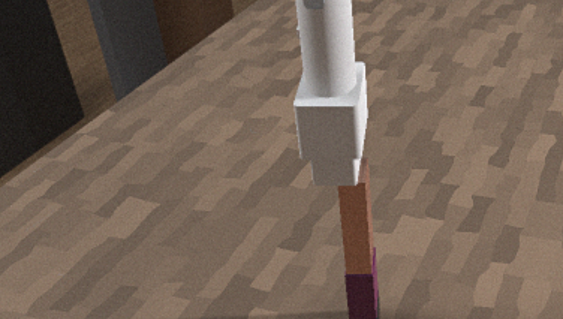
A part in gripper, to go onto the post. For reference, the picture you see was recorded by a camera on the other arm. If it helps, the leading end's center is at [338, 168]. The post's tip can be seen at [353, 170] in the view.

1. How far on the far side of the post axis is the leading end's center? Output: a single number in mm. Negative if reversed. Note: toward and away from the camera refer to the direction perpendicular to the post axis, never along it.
0.6
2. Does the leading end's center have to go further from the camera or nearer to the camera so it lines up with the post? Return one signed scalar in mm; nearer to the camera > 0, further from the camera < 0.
0.6
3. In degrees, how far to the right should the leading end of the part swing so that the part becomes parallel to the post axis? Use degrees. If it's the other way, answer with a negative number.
1
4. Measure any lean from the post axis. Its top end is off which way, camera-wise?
Toward the camera.
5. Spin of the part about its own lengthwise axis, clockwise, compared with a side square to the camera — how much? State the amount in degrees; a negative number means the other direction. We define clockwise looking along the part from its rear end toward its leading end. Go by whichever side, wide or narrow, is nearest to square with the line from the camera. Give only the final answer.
8
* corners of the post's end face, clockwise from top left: [341, 158], [368, 157], [365, 182], [337, 182]
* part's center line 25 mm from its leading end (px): [331, 97]
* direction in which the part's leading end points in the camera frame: [0.03, 0.74, 0.68]
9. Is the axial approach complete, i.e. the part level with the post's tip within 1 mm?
yes
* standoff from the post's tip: 0.7 mm
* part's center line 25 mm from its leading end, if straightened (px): [331, 96]
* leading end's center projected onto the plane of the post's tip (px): [338, 170]
